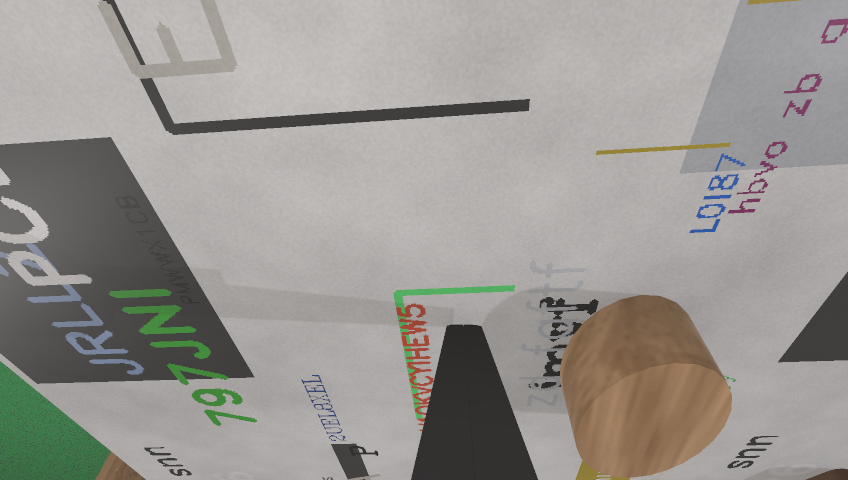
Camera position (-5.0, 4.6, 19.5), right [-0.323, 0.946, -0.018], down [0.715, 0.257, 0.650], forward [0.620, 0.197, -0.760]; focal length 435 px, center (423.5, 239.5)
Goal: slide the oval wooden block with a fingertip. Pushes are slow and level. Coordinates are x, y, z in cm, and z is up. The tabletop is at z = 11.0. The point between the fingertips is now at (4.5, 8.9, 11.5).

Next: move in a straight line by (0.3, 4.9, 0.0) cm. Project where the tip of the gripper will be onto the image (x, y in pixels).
(601, 369)

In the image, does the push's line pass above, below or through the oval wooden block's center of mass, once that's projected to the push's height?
Through it

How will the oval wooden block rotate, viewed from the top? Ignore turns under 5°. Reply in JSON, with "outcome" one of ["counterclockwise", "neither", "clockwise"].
{"outcome": "neither"}

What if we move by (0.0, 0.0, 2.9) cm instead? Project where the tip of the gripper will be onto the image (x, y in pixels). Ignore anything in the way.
(468, 427)

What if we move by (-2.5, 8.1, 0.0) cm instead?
(750, 341)

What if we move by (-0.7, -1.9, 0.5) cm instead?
(409, 317)

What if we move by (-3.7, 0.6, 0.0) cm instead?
(542, 248)
